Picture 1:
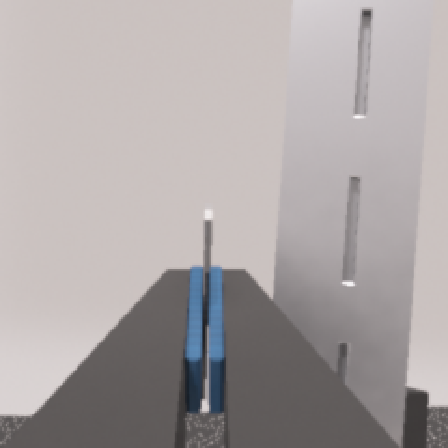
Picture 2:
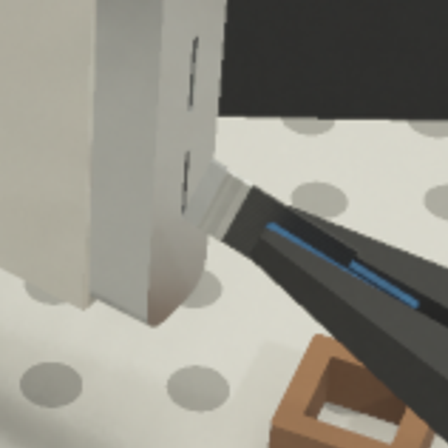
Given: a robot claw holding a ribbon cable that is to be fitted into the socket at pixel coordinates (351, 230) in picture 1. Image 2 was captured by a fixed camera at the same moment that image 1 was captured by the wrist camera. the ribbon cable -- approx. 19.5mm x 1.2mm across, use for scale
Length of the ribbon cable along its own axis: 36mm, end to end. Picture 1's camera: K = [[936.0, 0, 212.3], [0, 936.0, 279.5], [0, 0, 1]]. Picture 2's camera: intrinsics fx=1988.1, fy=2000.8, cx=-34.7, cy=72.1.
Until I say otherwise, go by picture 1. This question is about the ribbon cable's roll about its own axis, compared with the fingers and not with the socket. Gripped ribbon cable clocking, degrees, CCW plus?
-2°
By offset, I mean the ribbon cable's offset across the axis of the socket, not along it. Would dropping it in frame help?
No
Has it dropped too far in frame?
Yes
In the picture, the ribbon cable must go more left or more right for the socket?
More right
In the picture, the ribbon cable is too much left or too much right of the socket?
Too much left
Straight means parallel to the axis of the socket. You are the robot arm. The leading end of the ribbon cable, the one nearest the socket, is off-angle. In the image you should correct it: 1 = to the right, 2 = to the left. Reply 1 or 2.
1
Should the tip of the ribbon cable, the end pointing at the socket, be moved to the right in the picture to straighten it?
Yes
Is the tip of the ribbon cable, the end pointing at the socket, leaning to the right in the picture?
No
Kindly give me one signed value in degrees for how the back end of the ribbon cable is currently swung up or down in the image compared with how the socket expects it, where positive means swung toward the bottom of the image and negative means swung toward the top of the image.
+19°
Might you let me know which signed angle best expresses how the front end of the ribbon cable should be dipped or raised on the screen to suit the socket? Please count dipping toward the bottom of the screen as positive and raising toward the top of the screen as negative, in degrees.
+19°
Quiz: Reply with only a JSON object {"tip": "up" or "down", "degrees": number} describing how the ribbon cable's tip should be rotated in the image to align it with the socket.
{"tip": "down", "degrees": 19}
